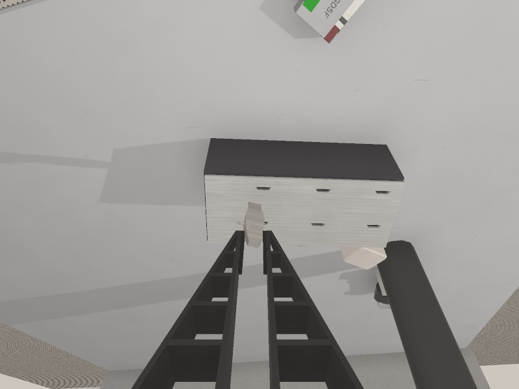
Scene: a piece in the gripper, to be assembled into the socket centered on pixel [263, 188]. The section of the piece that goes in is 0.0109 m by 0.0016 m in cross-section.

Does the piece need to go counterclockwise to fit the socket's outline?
Yes
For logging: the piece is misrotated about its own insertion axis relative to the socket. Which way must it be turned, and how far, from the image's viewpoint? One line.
counterclockwise 13 degrees
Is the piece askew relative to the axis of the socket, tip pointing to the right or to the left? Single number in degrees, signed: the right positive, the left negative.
0
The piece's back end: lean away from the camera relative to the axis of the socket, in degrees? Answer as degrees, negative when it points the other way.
-6
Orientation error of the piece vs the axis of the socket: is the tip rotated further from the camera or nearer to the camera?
Further
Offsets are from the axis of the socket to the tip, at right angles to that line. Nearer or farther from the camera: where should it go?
nearer
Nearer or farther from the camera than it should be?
farther
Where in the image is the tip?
(254, 203)
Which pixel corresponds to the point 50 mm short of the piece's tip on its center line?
(253, 233)
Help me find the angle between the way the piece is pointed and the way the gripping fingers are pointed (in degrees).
7 degrees
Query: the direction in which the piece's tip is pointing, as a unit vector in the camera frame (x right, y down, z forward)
[-0.01, -0.35, 0.94]
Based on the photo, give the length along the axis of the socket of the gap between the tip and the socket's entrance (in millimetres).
7.1 mm
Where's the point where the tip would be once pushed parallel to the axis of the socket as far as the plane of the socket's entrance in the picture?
(254, 199)
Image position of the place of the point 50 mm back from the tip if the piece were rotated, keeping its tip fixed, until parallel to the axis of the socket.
(254, 240)
